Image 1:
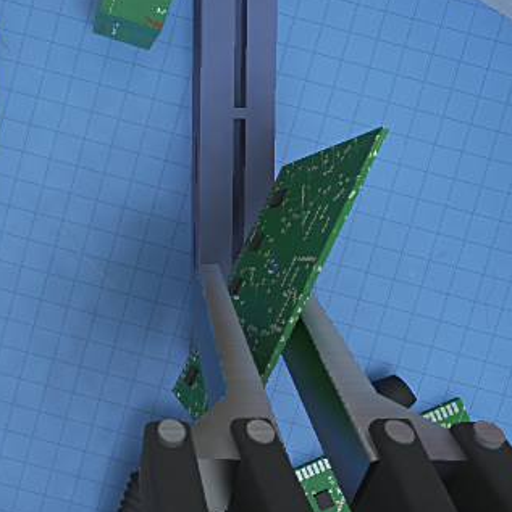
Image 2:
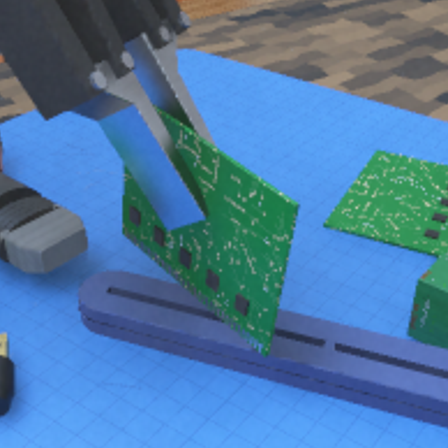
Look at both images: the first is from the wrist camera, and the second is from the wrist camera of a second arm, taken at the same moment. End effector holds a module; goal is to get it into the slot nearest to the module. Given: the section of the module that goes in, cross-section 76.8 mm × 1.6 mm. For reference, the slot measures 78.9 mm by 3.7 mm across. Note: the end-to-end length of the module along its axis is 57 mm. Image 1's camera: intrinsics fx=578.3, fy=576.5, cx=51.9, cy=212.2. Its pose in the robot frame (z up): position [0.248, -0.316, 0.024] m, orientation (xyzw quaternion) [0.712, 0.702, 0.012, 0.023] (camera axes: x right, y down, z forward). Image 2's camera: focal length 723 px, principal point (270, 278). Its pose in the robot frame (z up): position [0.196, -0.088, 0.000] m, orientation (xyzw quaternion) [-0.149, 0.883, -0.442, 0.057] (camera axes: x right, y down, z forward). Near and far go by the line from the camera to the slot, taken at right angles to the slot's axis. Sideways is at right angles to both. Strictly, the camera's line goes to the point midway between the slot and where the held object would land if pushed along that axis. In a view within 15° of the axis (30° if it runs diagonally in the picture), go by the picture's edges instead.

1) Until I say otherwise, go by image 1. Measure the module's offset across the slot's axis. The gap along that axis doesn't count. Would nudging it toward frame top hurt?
No
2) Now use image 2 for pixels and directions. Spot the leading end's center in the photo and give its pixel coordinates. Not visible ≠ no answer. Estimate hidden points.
(189, 290)
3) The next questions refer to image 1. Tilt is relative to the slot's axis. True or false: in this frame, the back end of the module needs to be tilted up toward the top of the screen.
False
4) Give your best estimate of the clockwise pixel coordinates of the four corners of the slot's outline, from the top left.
(233, 118), (245, 118), (242, 368), (230, 368)
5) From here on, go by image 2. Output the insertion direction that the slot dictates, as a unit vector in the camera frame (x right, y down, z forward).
[-0.03, 0.80, 0.60]
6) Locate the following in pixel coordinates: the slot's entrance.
(212, 315)
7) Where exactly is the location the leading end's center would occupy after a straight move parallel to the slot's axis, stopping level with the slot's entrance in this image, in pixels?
(190, 302)
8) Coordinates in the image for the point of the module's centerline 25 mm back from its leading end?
(195, 230)
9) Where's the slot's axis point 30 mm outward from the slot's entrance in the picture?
(210, 241)
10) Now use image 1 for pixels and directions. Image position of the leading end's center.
(229, 278)
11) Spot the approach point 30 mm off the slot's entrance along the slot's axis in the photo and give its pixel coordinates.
(273, 257)
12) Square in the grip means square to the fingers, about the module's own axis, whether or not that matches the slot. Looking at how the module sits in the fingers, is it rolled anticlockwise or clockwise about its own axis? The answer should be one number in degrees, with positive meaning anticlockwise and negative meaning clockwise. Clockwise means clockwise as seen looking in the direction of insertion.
-27
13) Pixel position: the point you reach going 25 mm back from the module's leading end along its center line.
(256, 282)
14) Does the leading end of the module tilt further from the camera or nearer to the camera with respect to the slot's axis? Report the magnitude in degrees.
3° further
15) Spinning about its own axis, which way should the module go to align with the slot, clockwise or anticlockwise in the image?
It should go anticlockwise.
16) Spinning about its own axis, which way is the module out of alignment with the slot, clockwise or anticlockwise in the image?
It's out clockwise.
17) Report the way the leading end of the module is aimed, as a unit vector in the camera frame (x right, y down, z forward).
[0.02, 0.07, 1.00]
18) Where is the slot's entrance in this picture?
(238, 244)
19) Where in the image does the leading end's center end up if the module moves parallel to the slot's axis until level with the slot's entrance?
(225, 275)
